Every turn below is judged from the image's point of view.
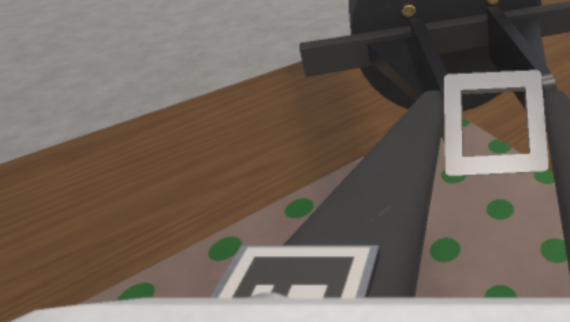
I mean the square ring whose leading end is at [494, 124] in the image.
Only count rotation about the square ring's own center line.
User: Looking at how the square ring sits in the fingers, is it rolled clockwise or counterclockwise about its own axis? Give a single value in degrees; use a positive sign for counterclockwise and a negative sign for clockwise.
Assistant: 2.8
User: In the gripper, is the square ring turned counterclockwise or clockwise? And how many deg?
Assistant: counterclockwise, 2.8°
